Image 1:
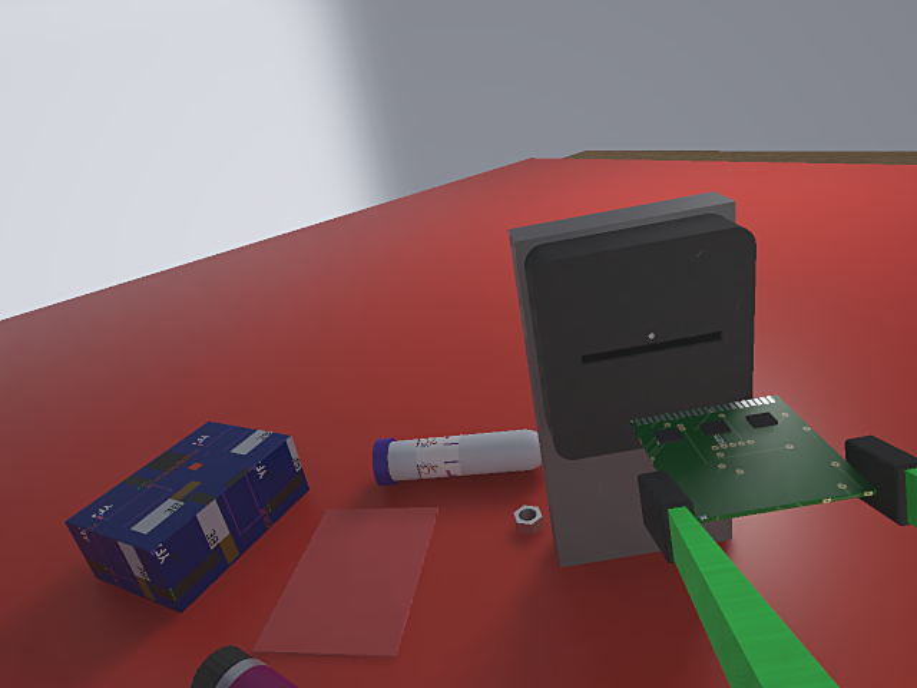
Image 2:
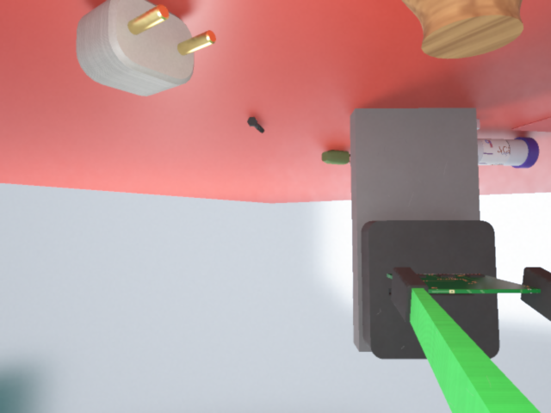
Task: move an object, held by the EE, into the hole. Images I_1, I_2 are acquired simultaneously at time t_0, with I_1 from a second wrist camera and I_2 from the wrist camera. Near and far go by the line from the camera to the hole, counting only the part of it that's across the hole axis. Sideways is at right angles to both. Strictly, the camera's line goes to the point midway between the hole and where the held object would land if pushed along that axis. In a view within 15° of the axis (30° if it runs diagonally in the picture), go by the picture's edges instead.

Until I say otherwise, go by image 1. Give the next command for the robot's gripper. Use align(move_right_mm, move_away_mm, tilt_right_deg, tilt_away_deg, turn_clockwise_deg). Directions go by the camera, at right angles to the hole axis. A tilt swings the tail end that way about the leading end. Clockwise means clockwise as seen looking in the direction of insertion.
align(-0.8, -15.0, 0, 0, 0)
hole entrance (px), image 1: (651, 348)
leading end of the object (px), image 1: (702, 409)
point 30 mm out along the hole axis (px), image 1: (684, 389)
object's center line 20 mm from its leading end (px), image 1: (730, 444)
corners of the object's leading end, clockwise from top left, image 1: (631, 419), (775, 394), (774, 399), (631, 423)
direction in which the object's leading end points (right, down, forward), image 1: [-0.04, -0.41, 0.91]
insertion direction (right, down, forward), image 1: [-0.04, -0.41, 0.91]
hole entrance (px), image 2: (431, 291)
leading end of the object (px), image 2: (432, 275)
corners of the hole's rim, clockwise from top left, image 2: (389, 289), (473, 289), (473, 294), (389, 294)
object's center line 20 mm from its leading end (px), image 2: (449, 280)
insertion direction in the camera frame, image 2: [0.01, 0.07, 1.00]
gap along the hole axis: 23.3 mm
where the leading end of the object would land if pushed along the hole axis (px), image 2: (416, 269)
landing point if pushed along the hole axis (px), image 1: (676, 375)
